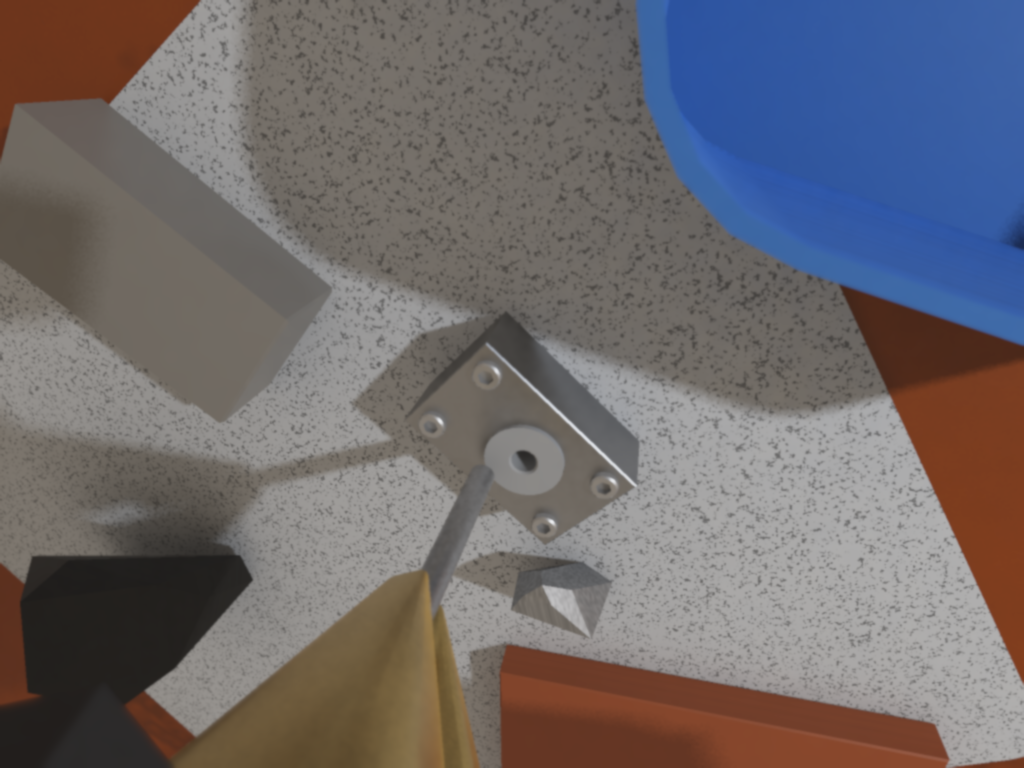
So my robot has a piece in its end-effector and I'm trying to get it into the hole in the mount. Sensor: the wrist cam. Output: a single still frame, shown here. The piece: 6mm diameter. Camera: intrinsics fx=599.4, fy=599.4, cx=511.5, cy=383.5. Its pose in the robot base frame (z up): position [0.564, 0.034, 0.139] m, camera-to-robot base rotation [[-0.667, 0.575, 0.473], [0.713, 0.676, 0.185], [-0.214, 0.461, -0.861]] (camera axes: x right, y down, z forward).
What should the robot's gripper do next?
Move the piece 8.1 mm right and 4.9 mm closer to the camera. Then push it straight in.

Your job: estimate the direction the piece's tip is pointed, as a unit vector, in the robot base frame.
[0.02, 0.03, -1.00]

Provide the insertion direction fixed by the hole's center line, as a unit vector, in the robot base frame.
[0.00, 0.00, -1.00]

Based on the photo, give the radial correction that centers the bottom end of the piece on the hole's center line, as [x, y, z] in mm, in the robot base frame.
[-8.0, 5.2, 0.0]

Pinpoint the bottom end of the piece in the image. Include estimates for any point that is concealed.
x=482, y=474

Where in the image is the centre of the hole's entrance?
x=523, y=462

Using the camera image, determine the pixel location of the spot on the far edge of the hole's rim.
x=519, y=471

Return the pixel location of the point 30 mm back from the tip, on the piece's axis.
x=443, y=558

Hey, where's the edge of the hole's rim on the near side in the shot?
x=527, y=452

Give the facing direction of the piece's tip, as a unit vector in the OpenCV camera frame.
[0.22, -0.43, 0.88]

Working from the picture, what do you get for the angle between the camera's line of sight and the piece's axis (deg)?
38°

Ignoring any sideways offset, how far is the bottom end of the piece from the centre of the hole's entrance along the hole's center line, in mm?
3.8 mm

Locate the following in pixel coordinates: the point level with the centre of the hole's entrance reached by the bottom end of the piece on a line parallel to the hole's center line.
x=486, y=465
